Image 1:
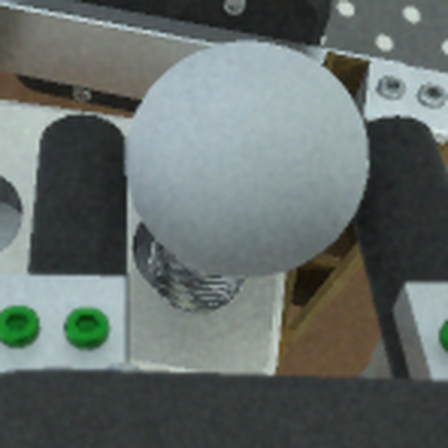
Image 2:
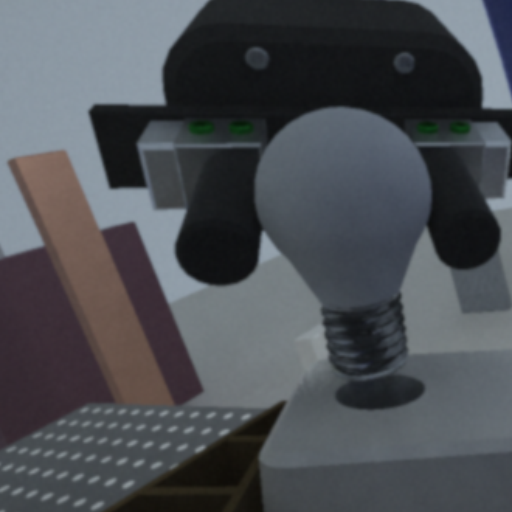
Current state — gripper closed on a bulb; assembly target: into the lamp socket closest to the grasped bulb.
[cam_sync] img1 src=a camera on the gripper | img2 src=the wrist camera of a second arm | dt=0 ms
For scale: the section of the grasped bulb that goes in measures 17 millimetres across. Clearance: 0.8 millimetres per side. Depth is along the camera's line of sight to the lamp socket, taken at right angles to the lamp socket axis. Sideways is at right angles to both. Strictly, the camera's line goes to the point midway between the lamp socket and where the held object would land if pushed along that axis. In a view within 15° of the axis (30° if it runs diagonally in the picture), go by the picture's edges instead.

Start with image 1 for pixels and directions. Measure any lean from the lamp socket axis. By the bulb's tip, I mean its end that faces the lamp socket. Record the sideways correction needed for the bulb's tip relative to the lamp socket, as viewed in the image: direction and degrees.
Right, 2°

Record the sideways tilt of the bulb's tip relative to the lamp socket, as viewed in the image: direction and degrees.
Left, 2°

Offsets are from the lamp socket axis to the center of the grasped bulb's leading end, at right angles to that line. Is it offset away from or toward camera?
Toward

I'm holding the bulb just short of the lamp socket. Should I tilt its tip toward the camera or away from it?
Away from the camera.

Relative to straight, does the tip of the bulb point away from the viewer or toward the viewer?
toward

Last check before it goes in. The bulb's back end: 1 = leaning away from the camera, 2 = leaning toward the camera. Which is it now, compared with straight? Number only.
1

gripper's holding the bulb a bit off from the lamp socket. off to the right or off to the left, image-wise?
to the right

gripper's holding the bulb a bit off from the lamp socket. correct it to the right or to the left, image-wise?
to the left
